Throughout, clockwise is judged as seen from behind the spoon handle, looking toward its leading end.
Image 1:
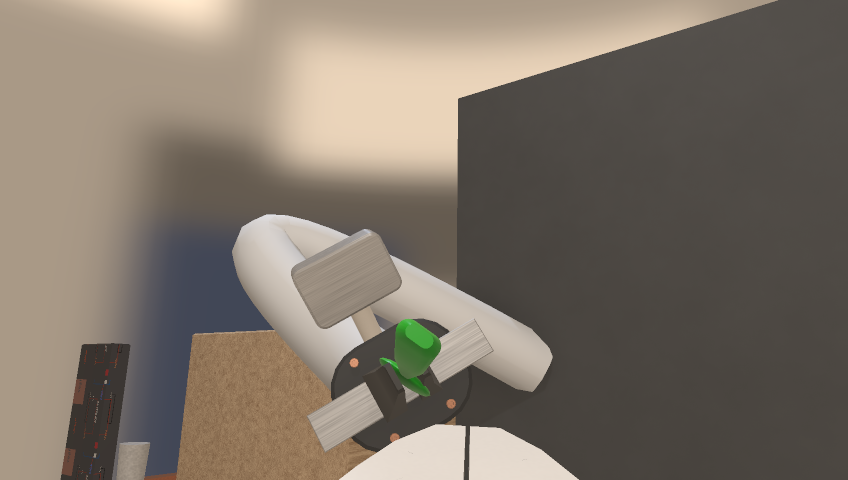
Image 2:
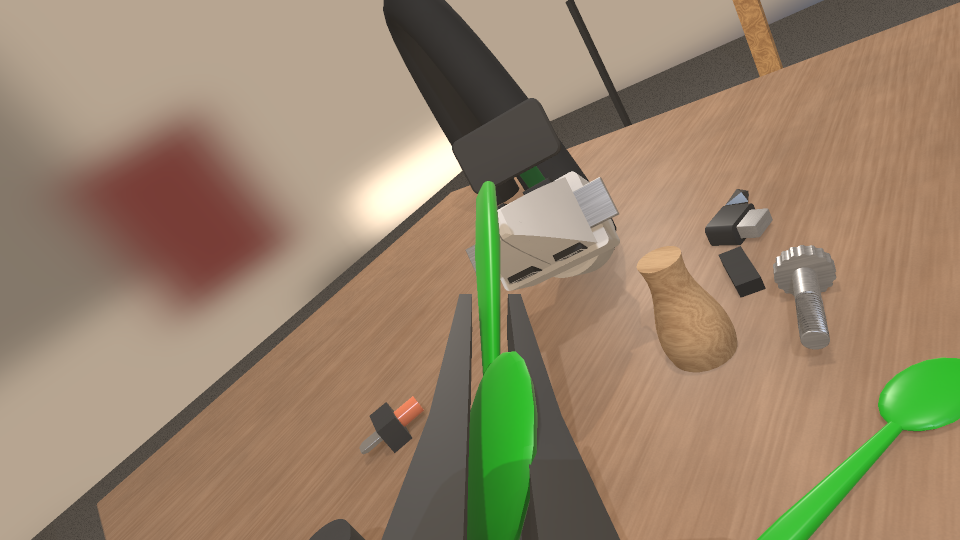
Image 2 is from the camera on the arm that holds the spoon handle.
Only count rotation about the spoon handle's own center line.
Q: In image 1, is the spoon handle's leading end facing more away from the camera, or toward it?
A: Toward
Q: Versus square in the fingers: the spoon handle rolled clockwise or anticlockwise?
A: Clockwise
